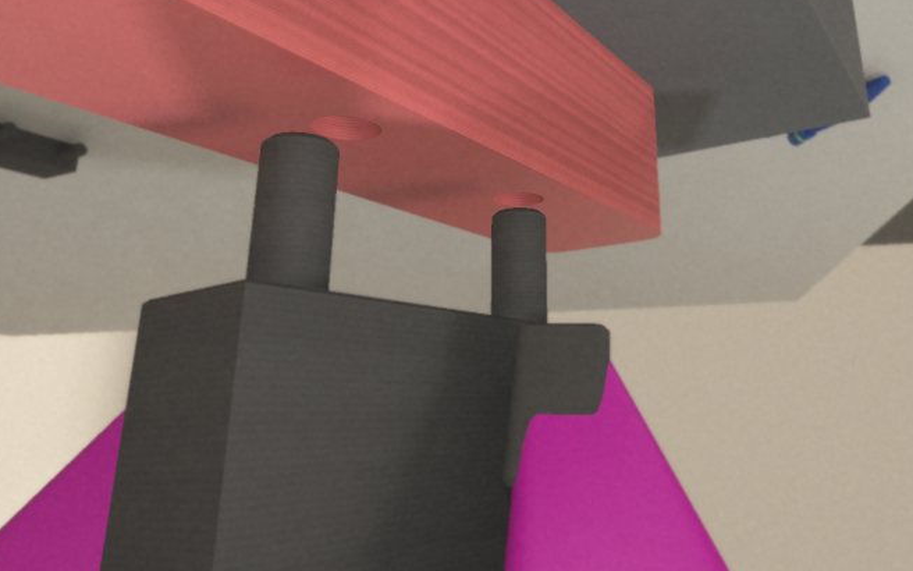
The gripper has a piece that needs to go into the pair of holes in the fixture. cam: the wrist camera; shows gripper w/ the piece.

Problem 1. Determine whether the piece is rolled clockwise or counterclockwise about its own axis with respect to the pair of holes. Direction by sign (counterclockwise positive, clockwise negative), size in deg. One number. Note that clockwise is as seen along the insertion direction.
5.0

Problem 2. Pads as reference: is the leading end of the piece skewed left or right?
Left

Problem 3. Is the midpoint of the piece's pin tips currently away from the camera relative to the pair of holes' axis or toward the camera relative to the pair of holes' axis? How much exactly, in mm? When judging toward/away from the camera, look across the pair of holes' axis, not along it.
8.3 mm toward

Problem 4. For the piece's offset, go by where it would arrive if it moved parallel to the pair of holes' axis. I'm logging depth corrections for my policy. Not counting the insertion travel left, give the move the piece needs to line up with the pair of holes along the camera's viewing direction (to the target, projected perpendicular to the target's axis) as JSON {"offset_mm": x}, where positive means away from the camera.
{"offset_mm": 8.3}

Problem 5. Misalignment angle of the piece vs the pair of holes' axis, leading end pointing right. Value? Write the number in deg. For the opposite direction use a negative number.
-0.3

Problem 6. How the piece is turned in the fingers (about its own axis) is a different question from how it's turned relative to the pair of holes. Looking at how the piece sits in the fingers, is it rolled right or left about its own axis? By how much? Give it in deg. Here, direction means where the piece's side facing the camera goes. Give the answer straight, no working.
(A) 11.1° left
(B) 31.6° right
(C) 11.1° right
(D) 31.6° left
D

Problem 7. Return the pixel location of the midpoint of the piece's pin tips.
(426, 183)

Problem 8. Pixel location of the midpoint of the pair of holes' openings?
(445, 169)

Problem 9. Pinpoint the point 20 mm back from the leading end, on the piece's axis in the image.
(419, 366)

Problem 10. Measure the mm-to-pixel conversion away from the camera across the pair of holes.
2.5

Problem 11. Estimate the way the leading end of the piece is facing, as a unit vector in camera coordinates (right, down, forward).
[-0.04, -0.94, 0.34]

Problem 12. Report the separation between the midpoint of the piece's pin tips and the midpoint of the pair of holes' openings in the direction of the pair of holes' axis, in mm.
4.5

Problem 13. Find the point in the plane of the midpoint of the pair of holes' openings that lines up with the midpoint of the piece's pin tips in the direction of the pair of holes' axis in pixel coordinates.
(428, 146)

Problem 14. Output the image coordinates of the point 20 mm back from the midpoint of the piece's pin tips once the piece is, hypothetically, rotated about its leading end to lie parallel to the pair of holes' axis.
(418, 366)
